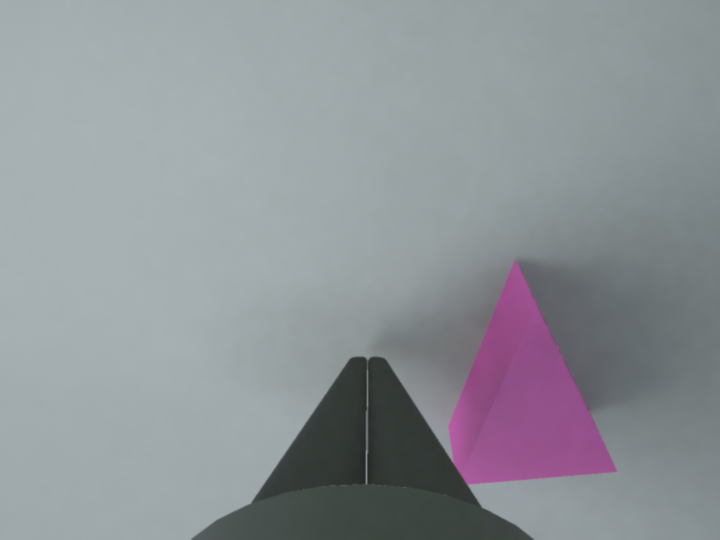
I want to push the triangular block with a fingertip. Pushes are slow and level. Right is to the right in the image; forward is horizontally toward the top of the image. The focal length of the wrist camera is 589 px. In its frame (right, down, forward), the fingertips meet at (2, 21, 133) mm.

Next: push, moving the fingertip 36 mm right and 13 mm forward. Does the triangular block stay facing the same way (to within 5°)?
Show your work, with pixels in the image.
The push goes from (367, 362) to (538, 316).
In the image, it goes mostly right.
The center of mass is at (526, 398). Projected to the push's height, it's at (522, 387).
The push's line passes above the center of mass.
Pushing right, above the center of mass, turns it clockwise.
Answer: No
